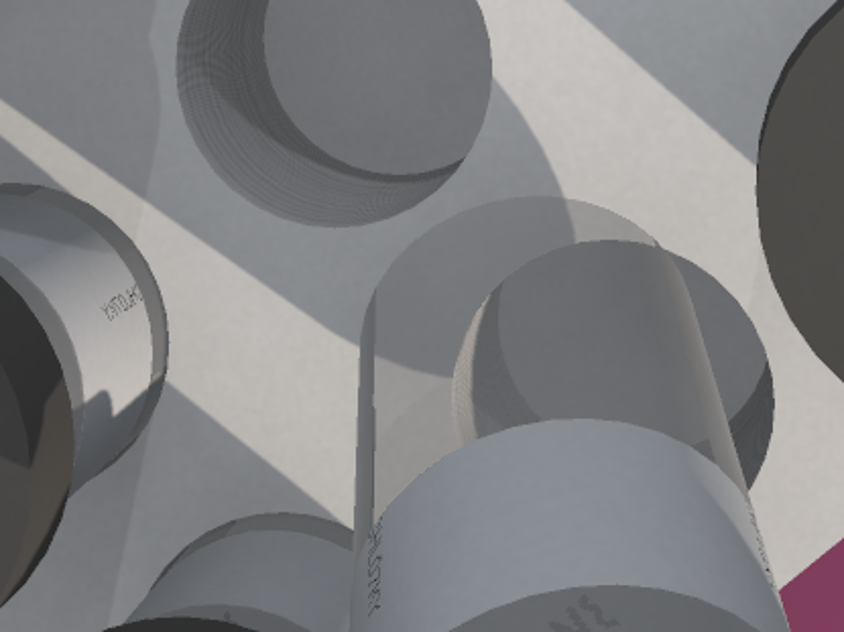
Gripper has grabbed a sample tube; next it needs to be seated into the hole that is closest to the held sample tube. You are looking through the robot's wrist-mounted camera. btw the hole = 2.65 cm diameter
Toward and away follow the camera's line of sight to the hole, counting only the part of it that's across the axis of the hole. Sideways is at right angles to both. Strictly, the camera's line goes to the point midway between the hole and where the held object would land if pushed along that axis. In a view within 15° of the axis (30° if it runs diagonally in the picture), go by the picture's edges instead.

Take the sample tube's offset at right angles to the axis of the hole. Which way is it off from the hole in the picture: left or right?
Left
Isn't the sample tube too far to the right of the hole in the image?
No
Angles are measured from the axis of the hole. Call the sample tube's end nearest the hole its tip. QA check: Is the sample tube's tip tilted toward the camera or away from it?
The tip is tilted 13.7° toward the camera.
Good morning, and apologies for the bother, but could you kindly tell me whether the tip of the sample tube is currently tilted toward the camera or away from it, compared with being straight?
Toward
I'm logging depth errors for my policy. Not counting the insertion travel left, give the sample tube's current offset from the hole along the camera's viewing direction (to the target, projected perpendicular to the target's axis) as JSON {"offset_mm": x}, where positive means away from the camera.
{"offset_mm": -5}
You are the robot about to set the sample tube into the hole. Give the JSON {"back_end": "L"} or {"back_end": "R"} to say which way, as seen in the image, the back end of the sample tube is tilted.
{"back_end": "R"}
